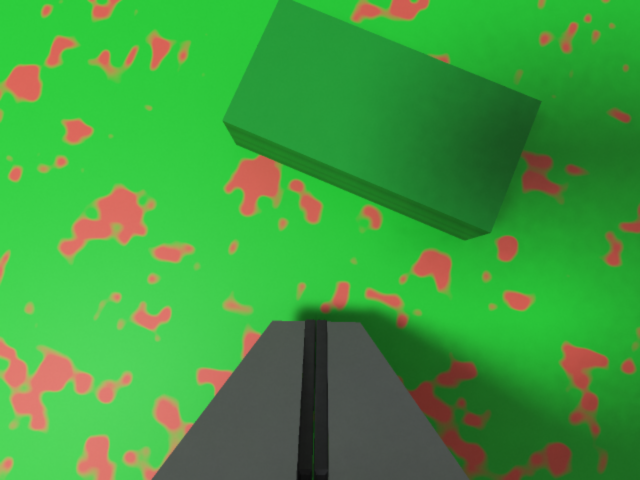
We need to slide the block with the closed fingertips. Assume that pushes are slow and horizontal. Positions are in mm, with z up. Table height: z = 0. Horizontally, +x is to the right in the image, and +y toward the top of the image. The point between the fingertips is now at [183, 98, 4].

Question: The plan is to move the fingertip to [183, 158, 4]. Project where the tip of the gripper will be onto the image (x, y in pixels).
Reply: [318, 59]

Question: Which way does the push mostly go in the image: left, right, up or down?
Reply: up

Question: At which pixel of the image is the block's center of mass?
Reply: [377, 124]

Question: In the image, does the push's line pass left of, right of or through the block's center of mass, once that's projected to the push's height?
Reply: Left of it

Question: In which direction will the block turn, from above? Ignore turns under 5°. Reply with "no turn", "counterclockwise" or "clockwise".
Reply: clockwise
